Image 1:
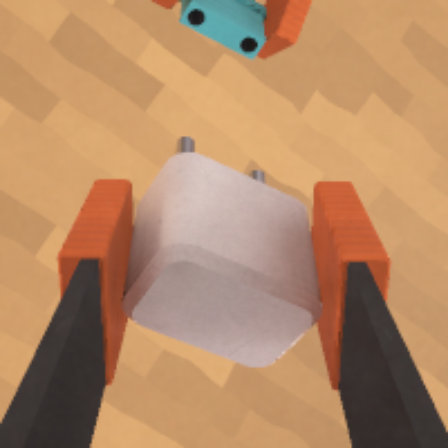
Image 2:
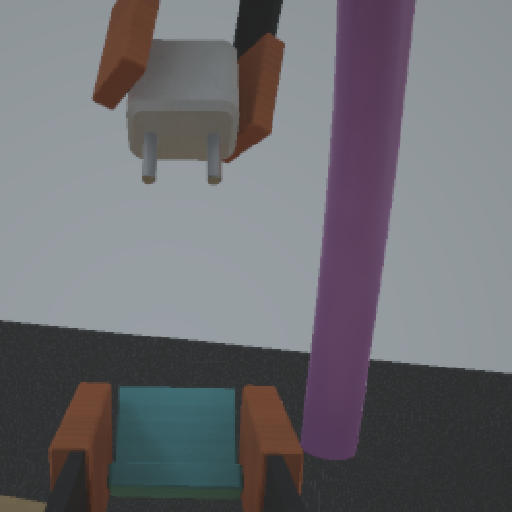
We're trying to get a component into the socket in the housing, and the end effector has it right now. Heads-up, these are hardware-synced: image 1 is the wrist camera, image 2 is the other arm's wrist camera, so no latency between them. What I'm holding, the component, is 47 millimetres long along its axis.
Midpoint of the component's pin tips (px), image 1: [221, 159]
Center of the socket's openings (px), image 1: [222, 31]
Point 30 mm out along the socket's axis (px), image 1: [223, 79]
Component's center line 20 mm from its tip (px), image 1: [221, 216]
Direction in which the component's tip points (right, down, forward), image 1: [0.03, -0.60, 0.80]
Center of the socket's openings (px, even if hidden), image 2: [176, 394]
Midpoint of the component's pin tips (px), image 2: [181, 180]
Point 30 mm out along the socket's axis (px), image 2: [178, 288]
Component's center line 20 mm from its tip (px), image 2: [182, 130]
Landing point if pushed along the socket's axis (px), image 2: [178, 394]
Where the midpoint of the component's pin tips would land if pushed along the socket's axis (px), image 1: [221, 31]

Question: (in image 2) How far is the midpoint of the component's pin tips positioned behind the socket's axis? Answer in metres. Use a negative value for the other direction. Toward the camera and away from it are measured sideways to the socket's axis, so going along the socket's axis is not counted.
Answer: 0.0003

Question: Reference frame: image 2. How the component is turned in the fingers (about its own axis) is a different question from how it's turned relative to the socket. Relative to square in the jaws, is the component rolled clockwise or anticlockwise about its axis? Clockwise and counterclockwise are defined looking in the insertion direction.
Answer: Clockwise

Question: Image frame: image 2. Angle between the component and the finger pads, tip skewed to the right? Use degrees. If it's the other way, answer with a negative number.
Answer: 0

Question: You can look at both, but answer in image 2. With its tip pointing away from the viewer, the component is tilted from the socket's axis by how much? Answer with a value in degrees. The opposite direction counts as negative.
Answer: 0

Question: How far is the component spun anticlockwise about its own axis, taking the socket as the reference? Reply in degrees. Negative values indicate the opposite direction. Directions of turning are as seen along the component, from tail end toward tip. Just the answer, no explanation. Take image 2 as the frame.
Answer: 0
